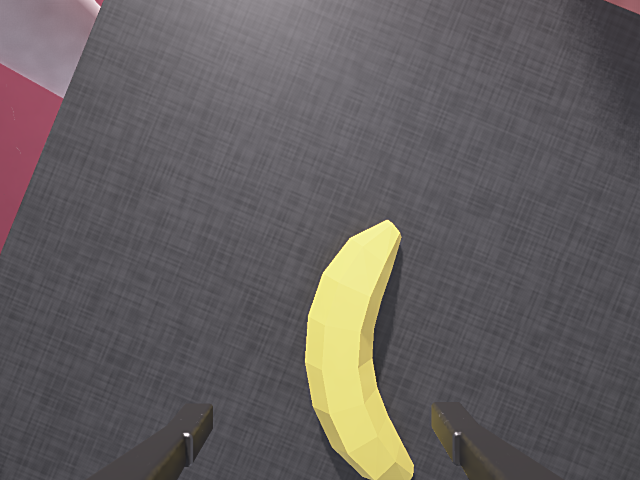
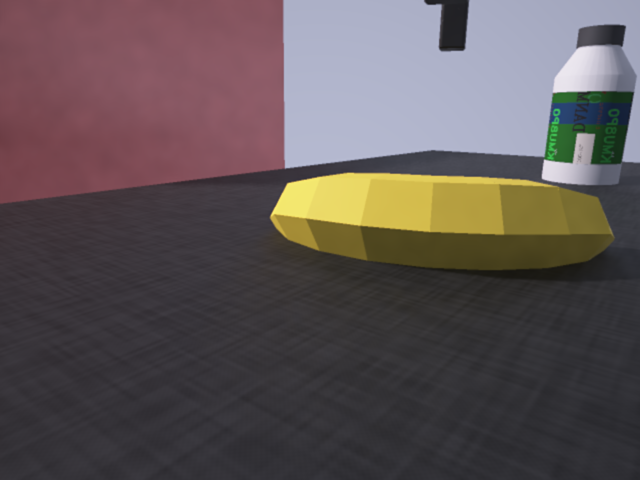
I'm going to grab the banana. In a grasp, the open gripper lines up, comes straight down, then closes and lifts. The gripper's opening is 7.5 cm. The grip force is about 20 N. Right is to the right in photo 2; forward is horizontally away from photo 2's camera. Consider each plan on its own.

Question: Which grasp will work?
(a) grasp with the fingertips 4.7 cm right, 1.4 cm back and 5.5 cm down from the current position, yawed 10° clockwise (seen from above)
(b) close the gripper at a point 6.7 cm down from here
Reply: (b)
